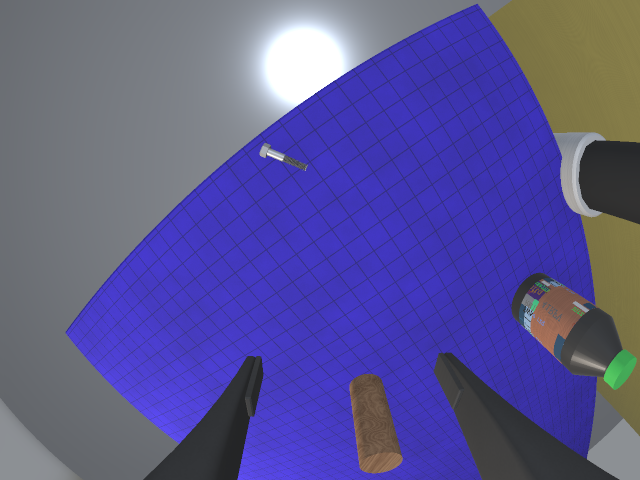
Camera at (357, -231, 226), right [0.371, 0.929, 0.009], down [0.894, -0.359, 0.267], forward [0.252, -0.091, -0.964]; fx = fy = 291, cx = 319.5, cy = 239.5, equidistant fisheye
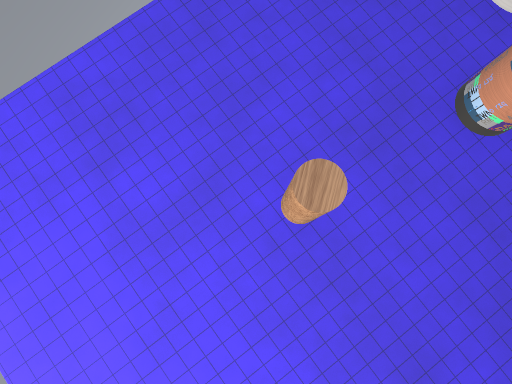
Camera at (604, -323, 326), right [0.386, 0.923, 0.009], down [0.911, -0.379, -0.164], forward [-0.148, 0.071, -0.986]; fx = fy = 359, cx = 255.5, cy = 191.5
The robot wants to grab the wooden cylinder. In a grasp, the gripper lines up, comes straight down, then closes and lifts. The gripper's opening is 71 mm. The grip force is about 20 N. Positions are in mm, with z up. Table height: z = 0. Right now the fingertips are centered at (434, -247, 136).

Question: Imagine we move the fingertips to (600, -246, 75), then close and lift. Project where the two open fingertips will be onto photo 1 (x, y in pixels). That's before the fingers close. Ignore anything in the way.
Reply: (364, 447) and (439, 438)

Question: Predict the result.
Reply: A finger hits the wooden cylinder on the way in.

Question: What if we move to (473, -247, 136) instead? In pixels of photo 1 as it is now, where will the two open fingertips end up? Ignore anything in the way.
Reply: (302, 422) and (446, 412)

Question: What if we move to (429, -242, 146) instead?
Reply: (264, 370) and (453, 364)

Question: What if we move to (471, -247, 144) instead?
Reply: (299, 432) and (450, 420)

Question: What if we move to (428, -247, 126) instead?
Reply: (260, 339) and (425, 338)

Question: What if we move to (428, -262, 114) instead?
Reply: (236, 332) and (388, 335)

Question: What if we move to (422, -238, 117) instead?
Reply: (274, 310) and (434, 309)

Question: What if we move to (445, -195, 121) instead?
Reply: (389, 324) and (519, 313)

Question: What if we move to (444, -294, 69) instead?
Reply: (223, 327) and (331, 332)
